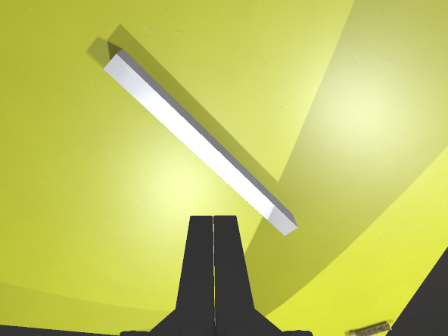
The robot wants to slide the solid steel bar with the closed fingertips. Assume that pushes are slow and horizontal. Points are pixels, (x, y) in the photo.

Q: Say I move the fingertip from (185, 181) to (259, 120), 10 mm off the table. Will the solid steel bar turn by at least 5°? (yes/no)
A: yes
